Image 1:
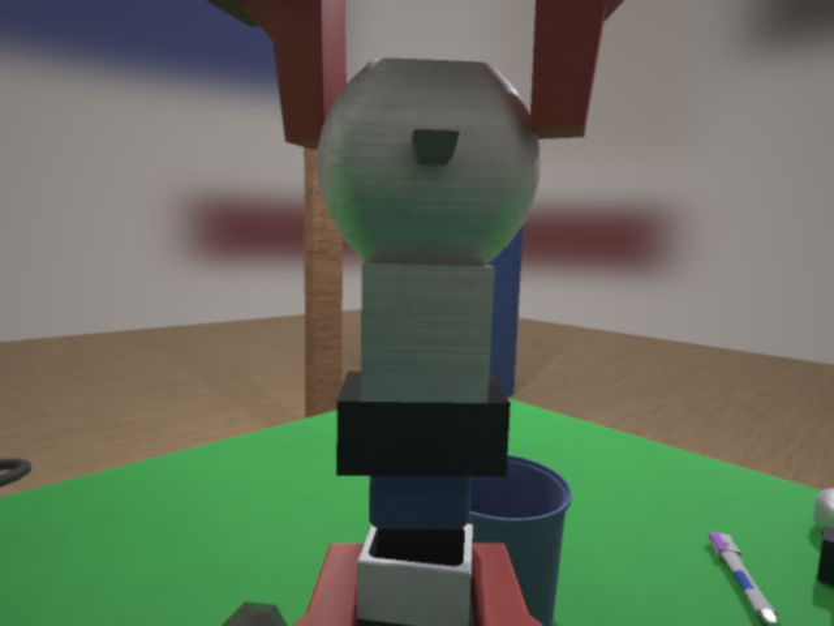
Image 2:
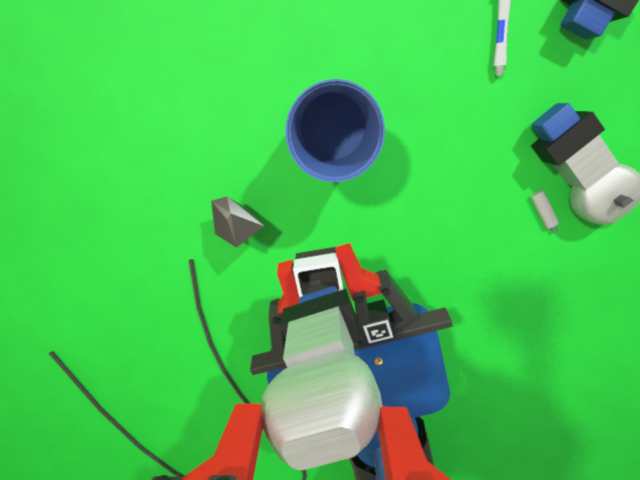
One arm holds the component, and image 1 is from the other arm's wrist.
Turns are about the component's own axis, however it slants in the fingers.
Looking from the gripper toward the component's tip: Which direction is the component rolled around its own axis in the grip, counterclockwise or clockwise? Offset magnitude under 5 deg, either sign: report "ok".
Counterclockwise

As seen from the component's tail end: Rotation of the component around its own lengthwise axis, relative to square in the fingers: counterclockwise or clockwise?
Counterclockwise

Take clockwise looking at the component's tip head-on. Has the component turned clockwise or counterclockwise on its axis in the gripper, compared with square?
Clockwise
